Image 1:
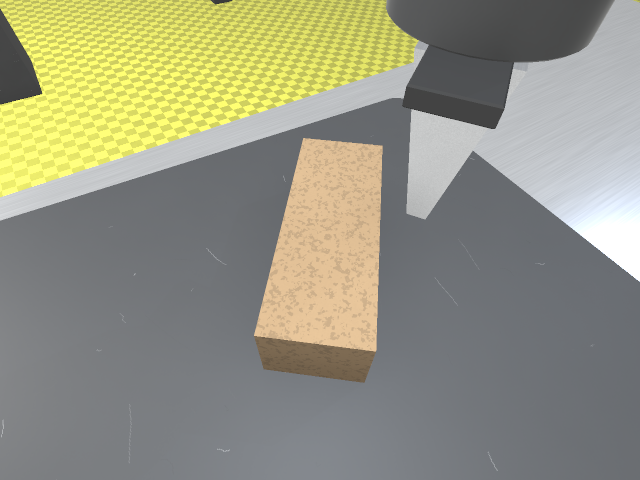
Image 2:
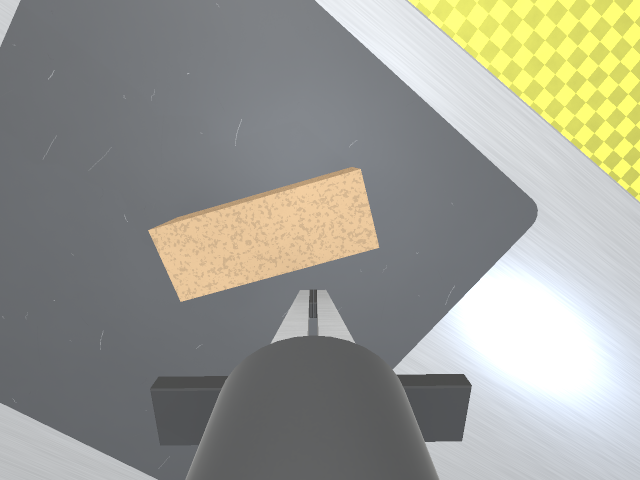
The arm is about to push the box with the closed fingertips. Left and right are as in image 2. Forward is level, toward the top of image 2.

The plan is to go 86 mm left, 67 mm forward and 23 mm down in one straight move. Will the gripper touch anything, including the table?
Yes
